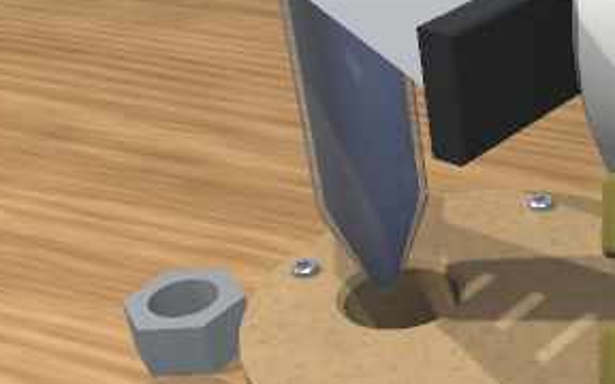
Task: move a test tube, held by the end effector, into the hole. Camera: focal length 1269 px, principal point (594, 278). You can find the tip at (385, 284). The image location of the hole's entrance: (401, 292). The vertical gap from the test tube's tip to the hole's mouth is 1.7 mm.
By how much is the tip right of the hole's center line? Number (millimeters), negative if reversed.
-3.2

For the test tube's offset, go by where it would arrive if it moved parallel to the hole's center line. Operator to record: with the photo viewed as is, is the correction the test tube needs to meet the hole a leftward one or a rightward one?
Rightward

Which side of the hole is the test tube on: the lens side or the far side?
the far side

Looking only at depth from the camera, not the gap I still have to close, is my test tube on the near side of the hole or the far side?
It's on the far side.

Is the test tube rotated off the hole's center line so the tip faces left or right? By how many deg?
0 degrees
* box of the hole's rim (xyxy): [343, 262, 459, 325]
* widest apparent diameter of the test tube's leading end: 27 px
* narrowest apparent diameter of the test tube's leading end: 14 px
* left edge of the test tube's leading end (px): (372, 286)
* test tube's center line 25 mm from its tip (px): (371, 189)
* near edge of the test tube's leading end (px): (386, 291)
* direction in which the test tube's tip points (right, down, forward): [0.04, 0.84, 0.54]
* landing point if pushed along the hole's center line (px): (386, 290)
